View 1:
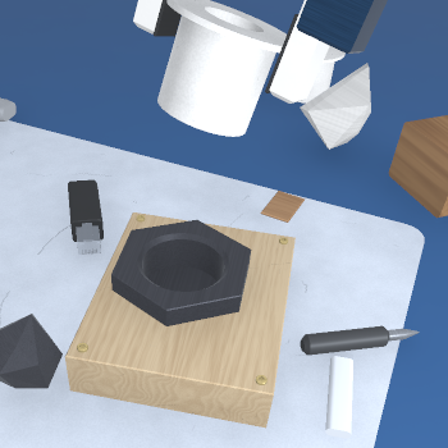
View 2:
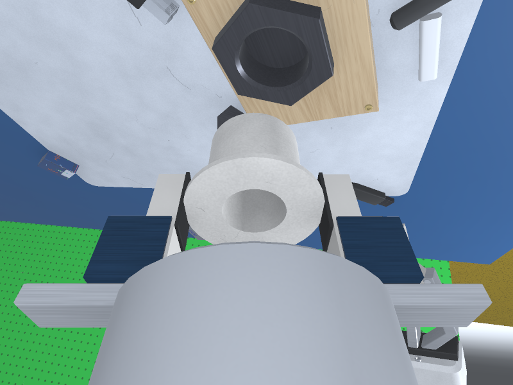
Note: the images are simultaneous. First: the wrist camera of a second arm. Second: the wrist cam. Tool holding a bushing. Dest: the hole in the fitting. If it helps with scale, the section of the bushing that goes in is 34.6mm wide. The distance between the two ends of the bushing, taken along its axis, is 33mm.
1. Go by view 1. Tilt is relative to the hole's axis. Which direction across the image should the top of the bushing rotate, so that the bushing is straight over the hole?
Left

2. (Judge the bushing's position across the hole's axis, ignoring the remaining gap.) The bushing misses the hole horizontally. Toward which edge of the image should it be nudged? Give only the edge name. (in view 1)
left

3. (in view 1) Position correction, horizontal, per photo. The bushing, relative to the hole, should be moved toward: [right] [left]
Left

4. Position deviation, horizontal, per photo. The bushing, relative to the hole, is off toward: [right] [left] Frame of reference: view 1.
Right

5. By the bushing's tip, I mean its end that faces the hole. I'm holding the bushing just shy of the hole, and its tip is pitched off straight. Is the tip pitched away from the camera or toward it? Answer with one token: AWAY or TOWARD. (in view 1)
TOWARD

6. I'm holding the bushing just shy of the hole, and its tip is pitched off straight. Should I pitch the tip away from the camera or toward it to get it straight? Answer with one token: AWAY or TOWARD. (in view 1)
AWAY

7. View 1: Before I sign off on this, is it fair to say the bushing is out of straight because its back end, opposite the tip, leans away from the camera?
Yes

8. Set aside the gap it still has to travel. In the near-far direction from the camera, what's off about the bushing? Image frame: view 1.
It's too far from the camera.

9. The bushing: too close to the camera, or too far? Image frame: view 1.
Too far
